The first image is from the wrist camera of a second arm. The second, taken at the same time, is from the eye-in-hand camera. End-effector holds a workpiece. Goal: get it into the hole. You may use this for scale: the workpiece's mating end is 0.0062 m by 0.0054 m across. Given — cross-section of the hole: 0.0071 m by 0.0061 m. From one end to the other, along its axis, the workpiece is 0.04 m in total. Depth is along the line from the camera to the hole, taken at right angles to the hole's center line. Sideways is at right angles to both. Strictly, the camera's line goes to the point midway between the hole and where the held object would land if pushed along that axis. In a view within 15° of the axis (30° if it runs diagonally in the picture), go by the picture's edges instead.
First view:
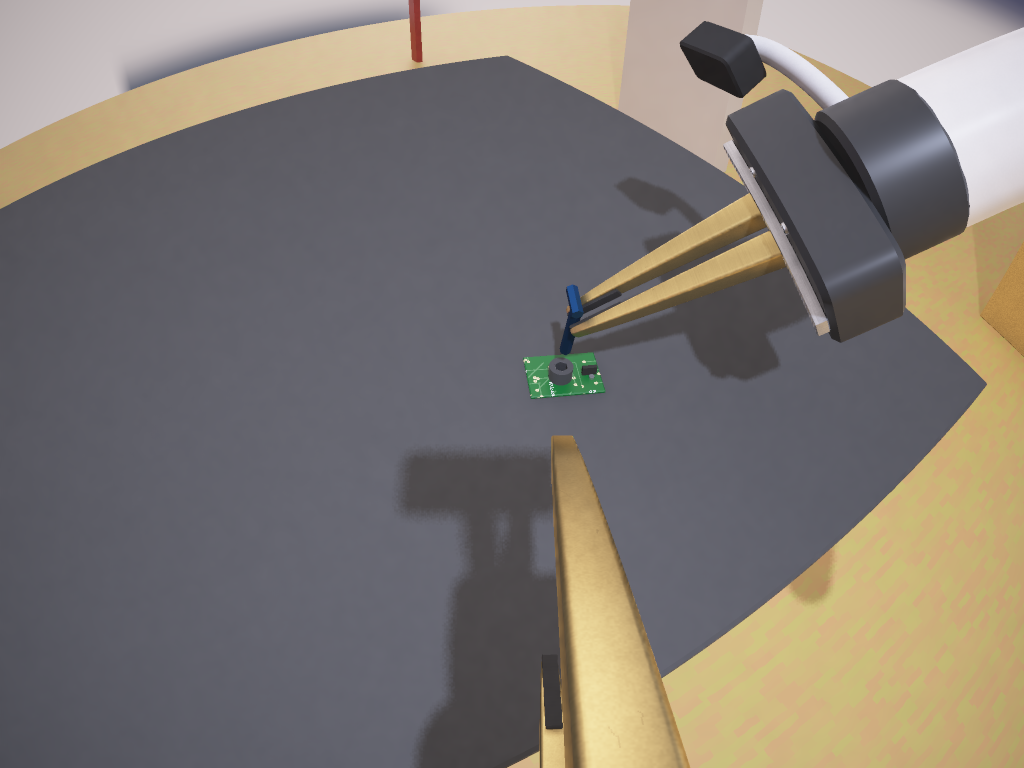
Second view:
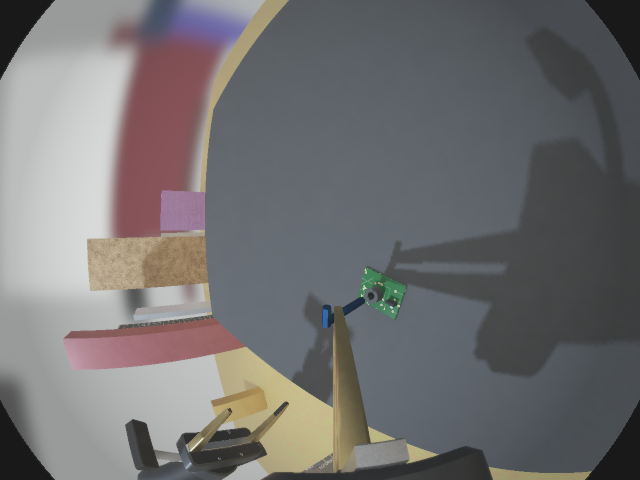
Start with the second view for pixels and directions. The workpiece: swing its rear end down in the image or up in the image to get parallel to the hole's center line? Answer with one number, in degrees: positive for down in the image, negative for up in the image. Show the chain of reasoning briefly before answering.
Tip at (362, 299)
30 mm back along its center line: (334, 317)
If it were straight, that would be at (334, 309)
The difference has a component of 7.9 px down in the image
At about 1.46 px/mm, that's 7.9 / 1.46 = 5.4 mm
Its rear end leans asin(5.4 / 30) = 10° that way, so its tip points up in the image
Answer: -10

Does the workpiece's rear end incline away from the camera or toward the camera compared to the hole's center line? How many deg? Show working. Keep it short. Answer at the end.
Tip at (362, 299)
30 mm back along its center line: (334, 317)
If it were straight, that would be at (334, 309)
The difference has a component of 3.9 px away from the camera
At about 0.98 px/mm, that's 3.9 / 0.98 = 4.0 mm
Its rear end leans asin(4.0 / 30) = 8° that way, so its tip points toward the camera
Answer: Away, 8°

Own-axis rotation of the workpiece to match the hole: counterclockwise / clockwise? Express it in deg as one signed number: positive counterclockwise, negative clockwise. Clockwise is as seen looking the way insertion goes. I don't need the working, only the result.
0

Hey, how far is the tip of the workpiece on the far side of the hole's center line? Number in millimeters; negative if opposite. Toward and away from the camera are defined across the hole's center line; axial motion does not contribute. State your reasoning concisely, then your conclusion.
The second view: tip at (362, 299), hole at (370, 296)
The first view: tip at (564, 350), hole at (561, 366)
Let g be the gap along the axis, d the offset away from the second view's camera, and s the offset downward in the second view
s ≈ 0.6 mm
In the second view it looks 6.6 mm out along the axis: 0.63 g + 0.78 d = 6.6
In the first view it looks 8.2 mm out along the axis: 0.69 g - 0.61 d - 0.39 s = 8.2
Solving: g = 11.5 mm, d = -0.8 mm
Answer: -0.8
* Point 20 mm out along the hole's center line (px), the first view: (564, 339)
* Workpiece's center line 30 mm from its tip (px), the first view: (574, 317)
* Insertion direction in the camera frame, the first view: [-0.02, 0.66, 0.75]
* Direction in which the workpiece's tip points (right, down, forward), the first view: [-0.07, 0.48, 0.87]
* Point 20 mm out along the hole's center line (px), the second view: (354, 301)
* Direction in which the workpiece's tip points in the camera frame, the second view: [0.76, -0.24, 0.60]
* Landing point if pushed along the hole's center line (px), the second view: (371, 296)
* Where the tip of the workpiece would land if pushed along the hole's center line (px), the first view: (563, 365)
